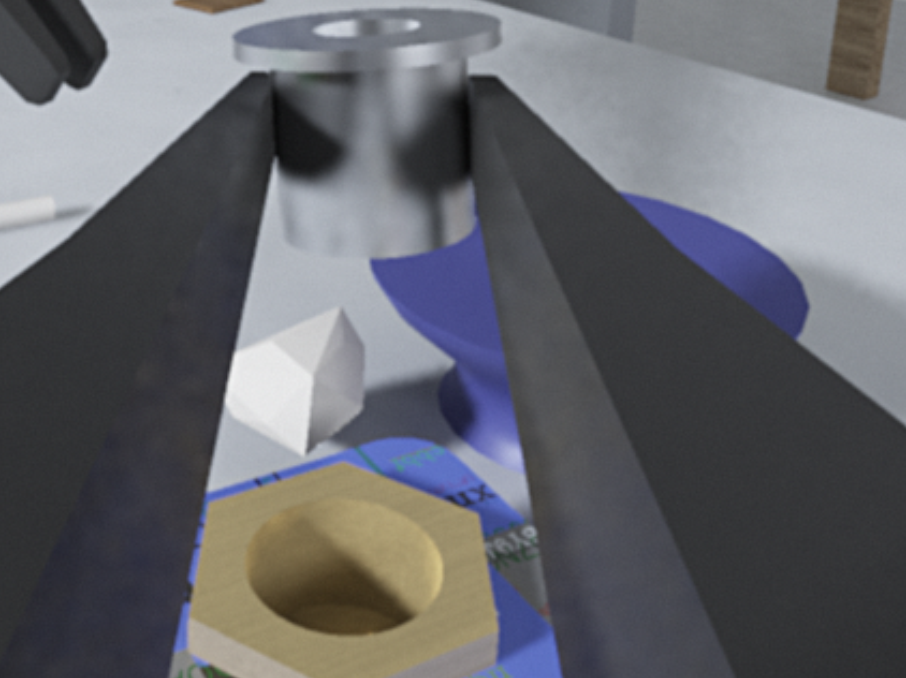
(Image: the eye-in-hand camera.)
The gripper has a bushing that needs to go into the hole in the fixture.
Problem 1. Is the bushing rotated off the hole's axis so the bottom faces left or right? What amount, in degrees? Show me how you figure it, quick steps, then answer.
Bottom at [377, 224]
20 mm back along its center line: [367, 43]
If it were straight, that would be at [387, 47]
The difference has a component of 20.9 px left
At about 9.47 px/mm, that's 20.9 / 9.47 = 2.2 mm
Its rear end leans asin(2.2 / 20) = 6° that way, so its bottom points right
=> Right, 6 deg
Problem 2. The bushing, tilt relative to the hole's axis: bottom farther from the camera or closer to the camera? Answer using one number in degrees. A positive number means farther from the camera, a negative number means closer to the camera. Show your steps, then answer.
Bottom at [377, 224]
20 mm back along its center line: [367, 43]
If it were straight, that would be at [387, 47]
The difference has a component of 4.5 px farther from the camera
At about 2.44 px/mm, that's 4.5 / 2.44 = 1.8 mm
Its rear end leans asin(1.8 / 20) = 5° that way, so its bottom points closer to the camera
=> -5
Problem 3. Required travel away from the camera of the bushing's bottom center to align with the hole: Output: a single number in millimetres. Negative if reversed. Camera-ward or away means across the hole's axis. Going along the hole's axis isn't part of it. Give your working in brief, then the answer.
Bottom at [377, 224], hole at [343, 562]
Gap along the axis ≈ 35.5 mm
Pushed straight in, it lands at [361, 511]
Its miss has a component of 51.1 px farther from the camera
Scale that way ≈ 5.97 px/mm
Offset = 51.1 / 5.97 = 8.6 mm
=> -8.6
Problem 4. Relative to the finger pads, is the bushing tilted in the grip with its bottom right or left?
Right
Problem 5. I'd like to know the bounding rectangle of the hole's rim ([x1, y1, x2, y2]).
[244, 499, 442, 636]
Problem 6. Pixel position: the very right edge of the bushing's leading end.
[475, 220]
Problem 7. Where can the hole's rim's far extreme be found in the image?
[347, 499]
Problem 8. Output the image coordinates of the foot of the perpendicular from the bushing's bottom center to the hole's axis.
[360, 258]
